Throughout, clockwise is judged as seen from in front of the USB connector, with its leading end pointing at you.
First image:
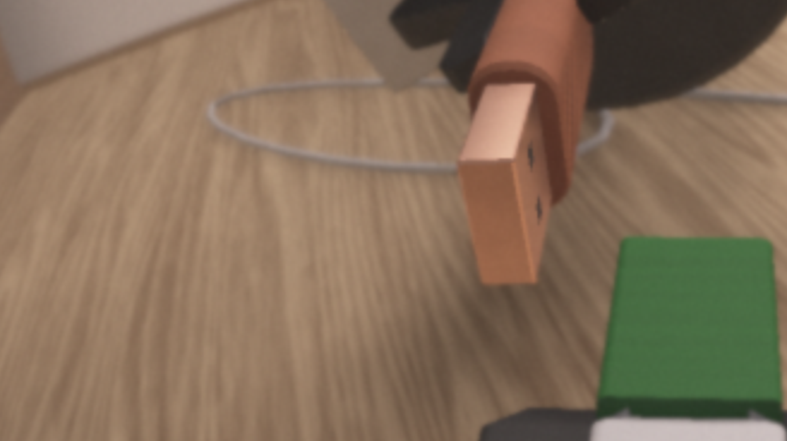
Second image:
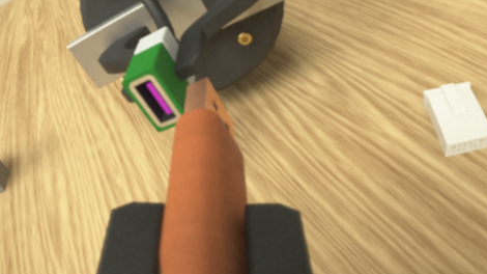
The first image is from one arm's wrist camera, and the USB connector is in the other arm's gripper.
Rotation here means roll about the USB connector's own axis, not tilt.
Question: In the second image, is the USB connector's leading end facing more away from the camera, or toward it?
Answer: Away
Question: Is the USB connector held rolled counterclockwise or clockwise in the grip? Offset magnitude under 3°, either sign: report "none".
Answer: Clockwise
